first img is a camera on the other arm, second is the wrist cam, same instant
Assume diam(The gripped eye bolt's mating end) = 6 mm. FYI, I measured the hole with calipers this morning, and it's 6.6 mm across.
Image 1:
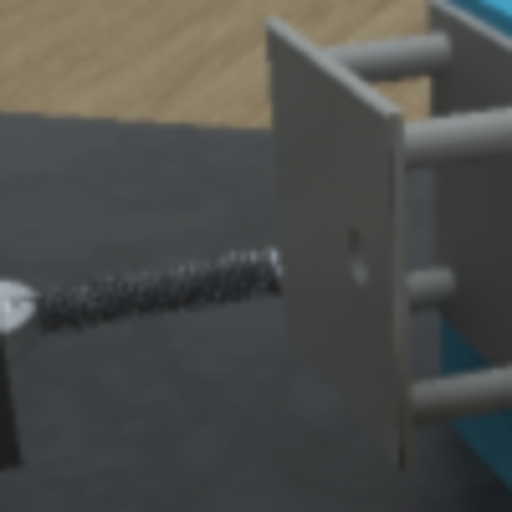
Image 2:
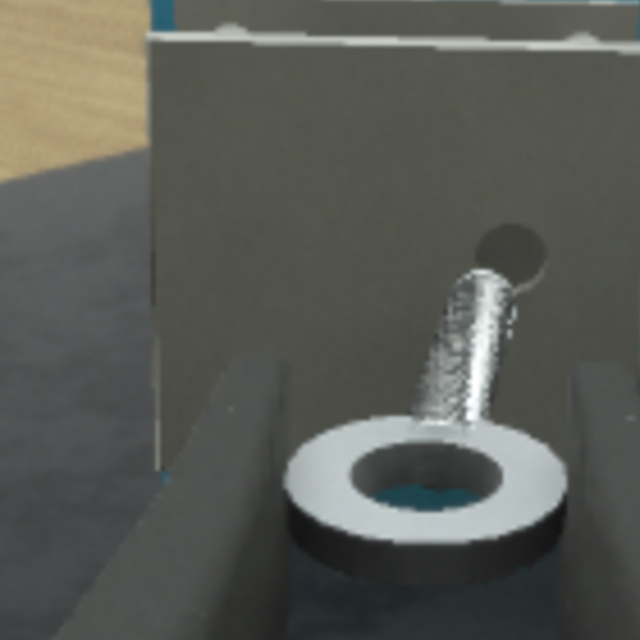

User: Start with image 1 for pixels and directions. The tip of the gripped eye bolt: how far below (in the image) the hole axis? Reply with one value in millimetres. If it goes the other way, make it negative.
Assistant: 0.2

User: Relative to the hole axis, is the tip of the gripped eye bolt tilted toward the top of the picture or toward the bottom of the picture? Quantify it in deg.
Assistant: 1 degree up

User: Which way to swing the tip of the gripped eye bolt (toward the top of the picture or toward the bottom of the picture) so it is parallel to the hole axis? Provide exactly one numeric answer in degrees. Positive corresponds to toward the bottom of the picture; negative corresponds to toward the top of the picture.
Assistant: 1

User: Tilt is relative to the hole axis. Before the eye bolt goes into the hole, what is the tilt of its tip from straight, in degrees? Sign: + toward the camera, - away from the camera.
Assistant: +8°

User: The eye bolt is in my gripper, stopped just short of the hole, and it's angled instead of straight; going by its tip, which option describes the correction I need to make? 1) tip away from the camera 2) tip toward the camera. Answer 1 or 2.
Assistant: 1

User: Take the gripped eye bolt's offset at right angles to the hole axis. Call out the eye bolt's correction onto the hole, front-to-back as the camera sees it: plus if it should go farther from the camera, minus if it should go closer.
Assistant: -2.9 mm

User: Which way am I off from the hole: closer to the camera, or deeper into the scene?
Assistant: Deeper into the scene.
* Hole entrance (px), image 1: (357, 256)
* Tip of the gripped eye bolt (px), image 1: (276, 270)
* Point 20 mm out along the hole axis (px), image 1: (189, 283)
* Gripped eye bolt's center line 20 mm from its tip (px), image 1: (105, 302)
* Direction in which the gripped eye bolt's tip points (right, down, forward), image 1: [0.97, -0.21, 0.14]
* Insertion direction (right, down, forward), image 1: [0.94, -0.22, 0.27]
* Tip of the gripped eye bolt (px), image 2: (482, 300)
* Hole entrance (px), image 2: (511, 258)
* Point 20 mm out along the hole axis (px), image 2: (518, 329)
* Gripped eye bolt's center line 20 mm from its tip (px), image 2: (455, 395)
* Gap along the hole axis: 9.0 mm
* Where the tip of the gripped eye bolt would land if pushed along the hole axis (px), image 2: (481, 270)
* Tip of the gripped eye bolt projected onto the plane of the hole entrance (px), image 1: (350, 259)

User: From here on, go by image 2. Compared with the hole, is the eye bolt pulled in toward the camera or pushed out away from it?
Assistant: Pushed out

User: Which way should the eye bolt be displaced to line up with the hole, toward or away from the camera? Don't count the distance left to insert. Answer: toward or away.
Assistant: toward
